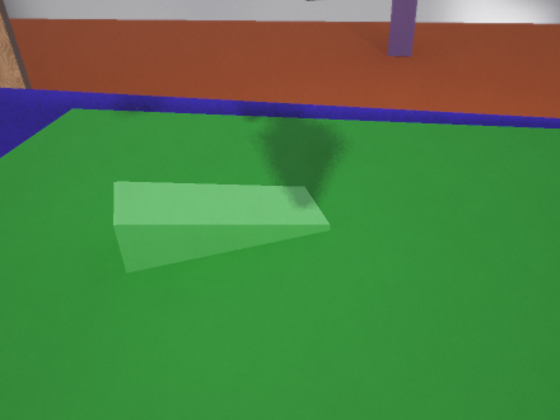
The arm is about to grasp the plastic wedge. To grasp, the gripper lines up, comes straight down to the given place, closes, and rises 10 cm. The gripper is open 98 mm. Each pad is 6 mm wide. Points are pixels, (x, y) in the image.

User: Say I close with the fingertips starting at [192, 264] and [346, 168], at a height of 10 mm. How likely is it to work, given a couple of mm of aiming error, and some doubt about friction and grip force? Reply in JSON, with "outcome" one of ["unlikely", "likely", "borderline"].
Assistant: {"outcome": "unlikely"}
